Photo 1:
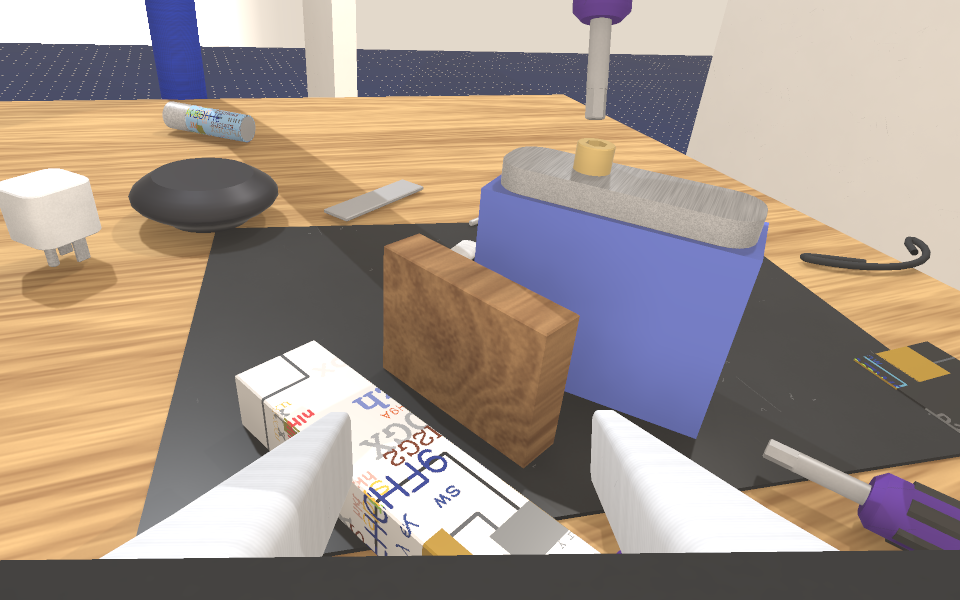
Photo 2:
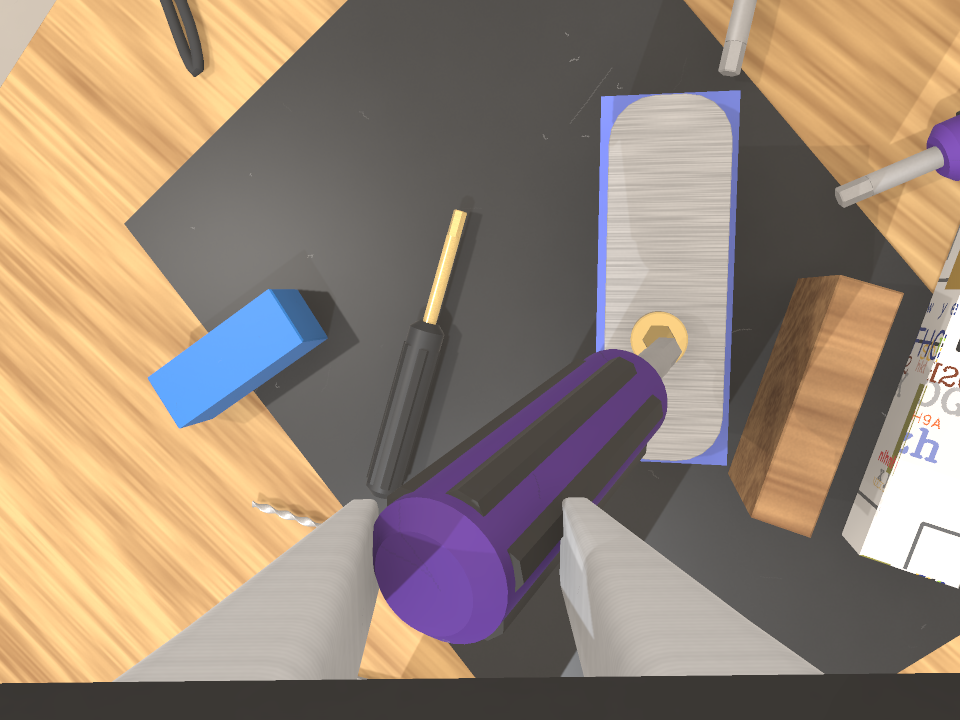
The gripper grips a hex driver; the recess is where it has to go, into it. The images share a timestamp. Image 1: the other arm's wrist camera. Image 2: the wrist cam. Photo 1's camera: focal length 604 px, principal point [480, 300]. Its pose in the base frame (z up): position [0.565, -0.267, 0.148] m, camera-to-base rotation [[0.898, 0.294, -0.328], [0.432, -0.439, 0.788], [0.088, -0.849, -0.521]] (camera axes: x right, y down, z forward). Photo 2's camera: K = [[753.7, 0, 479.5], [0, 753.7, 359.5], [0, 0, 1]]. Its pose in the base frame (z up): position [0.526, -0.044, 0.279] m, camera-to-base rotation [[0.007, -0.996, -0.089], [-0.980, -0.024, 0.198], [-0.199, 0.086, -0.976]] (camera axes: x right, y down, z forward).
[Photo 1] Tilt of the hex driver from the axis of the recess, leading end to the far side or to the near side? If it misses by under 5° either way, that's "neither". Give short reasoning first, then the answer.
If it were straight, the hex driver would be seen about 76° from end-on
It's seen about 96° from end-on
Its tail end leans 96 - 76 = 20° to the far side, so its leading end points to the near side
Answer: near side
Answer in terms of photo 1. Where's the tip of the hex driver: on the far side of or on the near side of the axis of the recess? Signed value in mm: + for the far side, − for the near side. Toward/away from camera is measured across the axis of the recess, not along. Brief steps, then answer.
Leading end at [594, 119], recess at [596, 143]
Gap along the axis ≈ 8.8 mm
Pushed straight in, it lands at [590, 143]
Its miss has a component of 0.9 px to the near side
Scale that way ≈ 0.78 px/mm
Offset = 0.9 / 0.78 = 1.2 mm
Answer: -1.2
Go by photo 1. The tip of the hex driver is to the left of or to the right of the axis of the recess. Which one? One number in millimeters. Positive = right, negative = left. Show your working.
Leading end at [594, 119], recess at [596, 143]
Gap along the axis ≈ 8.8 mm
Pushed straight in, it lands at [590, 143]
Its miss has a component of 6.1 px left
Scale that way ≈ 2.78 px/mm
Offset = 6.1 / 2.78 = 2.2 mm
Answer: -2.2
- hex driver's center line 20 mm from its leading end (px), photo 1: [598, 59]
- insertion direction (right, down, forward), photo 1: [-0.09, 0.85, 0.52]
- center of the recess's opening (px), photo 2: [659, 340]
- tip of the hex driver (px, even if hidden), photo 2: [667, 350]
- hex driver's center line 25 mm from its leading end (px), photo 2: [634, 381]
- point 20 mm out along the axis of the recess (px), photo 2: [662, 345]
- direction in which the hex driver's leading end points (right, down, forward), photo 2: [0.48, -0.27, 0.83]
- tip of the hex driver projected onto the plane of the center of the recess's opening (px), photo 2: [665, 347]
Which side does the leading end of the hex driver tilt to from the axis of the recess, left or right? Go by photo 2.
right
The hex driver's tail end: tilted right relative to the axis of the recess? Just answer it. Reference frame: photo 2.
no
